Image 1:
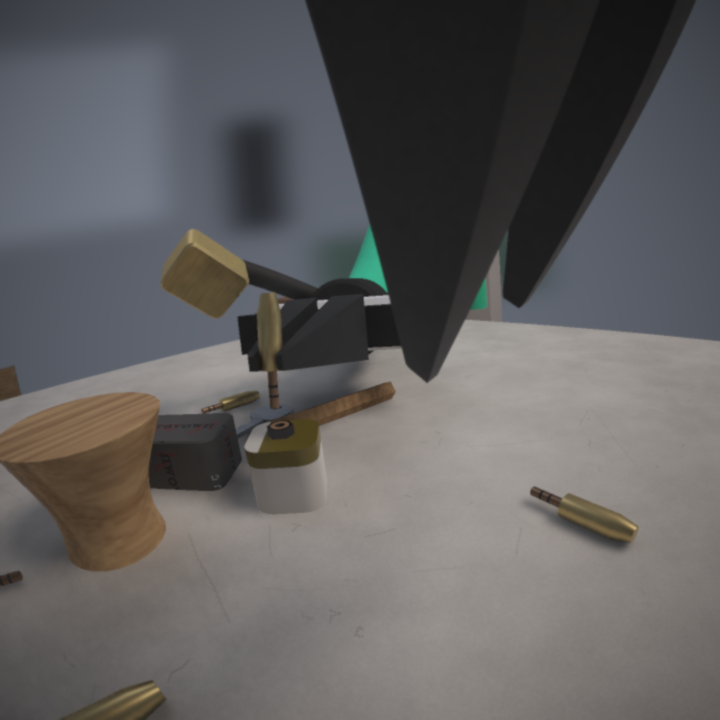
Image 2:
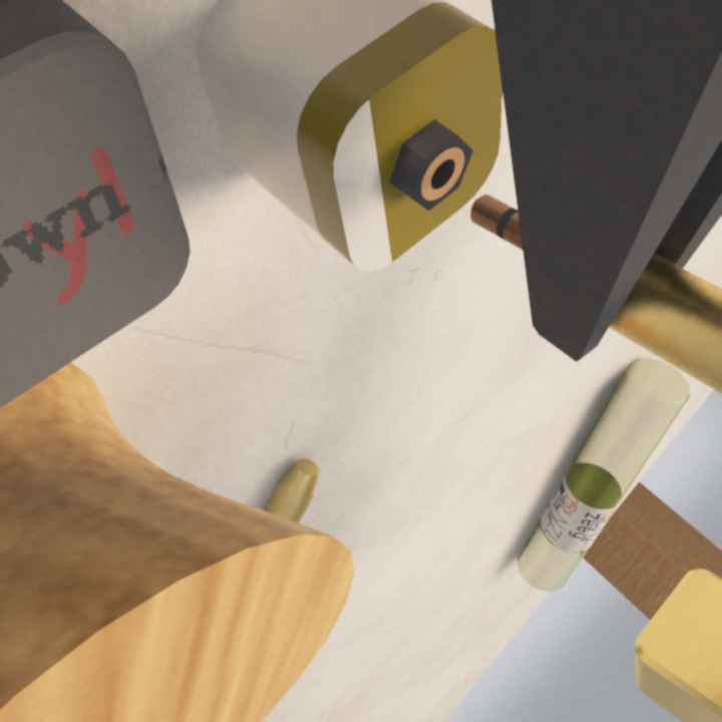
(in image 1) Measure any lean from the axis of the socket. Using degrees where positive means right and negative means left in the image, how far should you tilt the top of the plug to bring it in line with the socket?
-5°
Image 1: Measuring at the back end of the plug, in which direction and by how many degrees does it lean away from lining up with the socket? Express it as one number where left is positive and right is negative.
-5°
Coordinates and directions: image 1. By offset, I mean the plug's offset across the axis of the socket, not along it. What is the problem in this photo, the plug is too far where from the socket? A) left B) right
A
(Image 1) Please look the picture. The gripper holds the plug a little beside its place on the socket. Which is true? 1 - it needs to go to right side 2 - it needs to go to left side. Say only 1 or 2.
1
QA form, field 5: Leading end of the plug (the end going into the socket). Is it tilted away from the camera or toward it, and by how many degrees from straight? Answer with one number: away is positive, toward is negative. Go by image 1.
-6°
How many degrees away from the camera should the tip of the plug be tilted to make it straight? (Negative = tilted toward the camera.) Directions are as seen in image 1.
6°
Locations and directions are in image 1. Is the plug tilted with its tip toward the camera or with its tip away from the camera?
It's tilted 6° with its tip toward the camera.
